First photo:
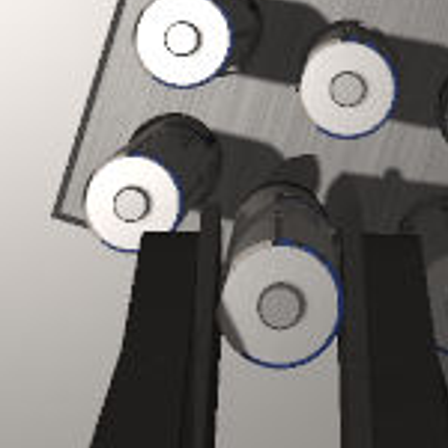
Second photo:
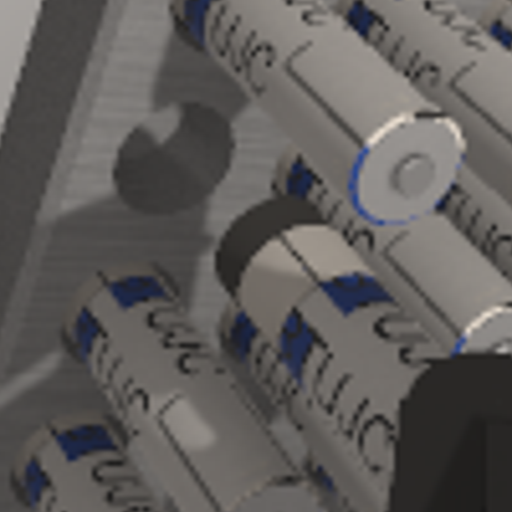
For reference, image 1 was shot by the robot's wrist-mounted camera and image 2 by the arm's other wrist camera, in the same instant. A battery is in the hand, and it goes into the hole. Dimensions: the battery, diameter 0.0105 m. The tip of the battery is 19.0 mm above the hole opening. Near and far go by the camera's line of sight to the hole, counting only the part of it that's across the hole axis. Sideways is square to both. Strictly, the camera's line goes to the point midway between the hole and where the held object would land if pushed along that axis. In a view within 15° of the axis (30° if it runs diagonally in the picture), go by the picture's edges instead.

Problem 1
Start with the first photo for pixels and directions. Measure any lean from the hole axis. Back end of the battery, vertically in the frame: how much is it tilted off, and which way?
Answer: 2°, up
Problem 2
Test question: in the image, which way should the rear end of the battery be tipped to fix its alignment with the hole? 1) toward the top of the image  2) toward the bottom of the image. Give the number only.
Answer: 2
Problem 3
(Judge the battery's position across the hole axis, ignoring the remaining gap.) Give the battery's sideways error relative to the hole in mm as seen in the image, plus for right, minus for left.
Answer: -2 mm
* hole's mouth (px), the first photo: x=308, y=204
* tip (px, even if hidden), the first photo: x=281, y=227
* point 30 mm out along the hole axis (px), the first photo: x=298, y=248
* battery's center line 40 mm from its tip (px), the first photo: x=280, y=295
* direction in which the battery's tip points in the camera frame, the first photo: [-0.02, 0.08, 1.00]
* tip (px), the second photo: x=266, y=243
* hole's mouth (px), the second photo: x=175, y=160
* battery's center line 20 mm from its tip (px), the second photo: x=383, y=383
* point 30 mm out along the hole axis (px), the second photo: x=319, y=336
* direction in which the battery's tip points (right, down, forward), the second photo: [-0.56, -0.49, 0.67]
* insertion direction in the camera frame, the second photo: [-0.54, -0.45, 0.71]
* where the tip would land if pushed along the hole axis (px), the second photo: x=179, y=138
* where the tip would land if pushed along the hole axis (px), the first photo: x=289, y=201
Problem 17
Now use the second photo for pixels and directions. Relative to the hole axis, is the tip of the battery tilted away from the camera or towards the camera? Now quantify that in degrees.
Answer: towards, 3°
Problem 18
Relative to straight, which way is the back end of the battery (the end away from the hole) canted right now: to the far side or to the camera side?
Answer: Far side
